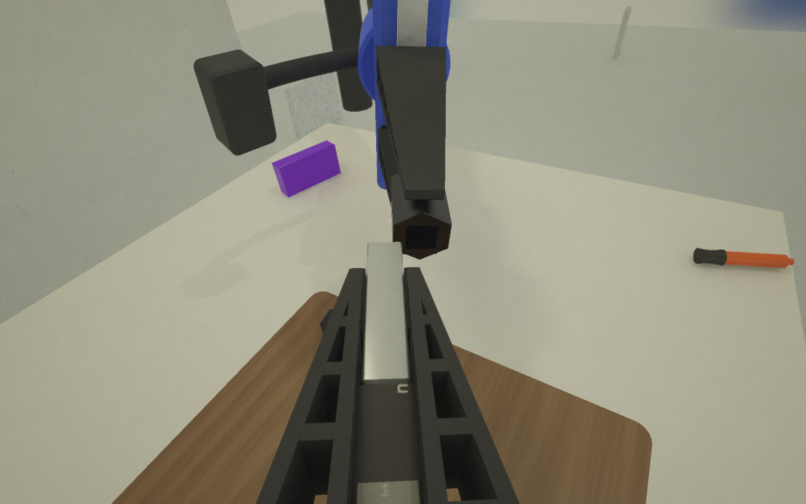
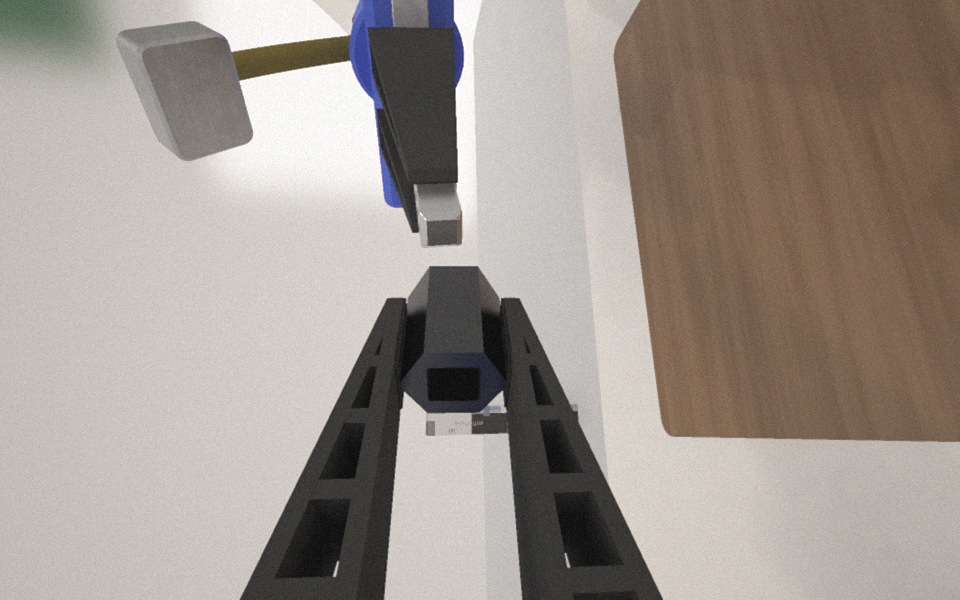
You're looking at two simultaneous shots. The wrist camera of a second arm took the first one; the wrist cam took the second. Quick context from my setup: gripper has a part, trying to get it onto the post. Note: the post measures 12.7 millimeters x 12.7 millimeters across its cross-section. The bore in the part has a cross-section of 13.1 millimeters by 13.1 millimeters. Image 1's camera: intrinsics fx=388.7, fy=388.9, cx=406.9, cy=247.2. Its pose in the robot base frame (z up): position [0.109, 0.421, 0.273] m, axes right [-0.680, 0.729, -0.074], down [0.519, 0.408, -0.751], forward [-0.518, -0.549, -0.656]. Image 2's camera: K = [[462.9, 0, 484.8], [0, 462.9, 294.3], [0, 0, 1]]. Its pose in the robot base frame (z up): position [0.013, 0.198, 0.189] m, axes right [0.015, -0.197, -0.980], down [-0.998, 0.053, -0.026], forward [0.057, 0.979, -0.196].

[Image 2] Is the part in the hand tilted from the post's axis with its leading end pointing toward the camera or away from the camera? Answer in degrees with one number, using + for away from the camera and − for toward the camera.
1
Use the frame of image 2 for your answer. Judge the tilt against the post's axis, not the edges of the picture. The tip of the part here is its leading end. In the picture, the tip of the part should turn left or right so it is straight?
left
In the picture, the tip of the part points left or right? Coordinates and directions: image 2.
right
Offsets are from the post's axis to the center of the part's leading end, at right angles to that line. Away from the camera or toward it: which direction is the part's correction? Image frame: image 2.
Toward the camera.
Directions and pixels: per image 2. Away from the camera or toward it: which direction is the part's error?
Away from the camera.
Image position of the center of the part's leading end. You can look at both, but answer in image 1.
(421, 237)
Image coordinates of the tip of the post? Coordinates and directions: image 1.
(384, 252)
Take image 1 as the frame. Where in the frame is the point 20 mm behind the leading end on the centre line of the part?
(418, 206)
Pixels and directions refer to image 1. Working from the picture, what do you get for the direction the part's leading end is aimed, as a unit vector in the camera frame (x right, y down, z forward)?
[0.05, 0.71, -0.70]
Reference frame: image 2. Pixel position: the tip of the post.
(442, 233)
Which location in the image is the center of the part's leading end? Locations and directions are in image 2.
(453, 296)
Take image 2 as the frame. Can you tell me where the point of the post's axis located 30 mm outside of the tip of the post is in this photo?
(454, 299)
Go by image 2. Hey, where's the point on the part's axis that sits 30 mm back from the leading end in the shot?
(453, 375)
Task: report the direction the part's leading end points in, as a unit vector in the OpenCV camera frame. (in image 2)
[-0.05, -0.66, 0.75]
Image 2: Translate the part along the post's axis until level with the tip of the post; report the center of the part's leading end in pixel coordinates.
(449, 272)
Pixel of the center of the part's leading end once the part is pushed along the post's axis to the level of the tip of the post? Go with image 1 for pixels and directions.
(424, 256)
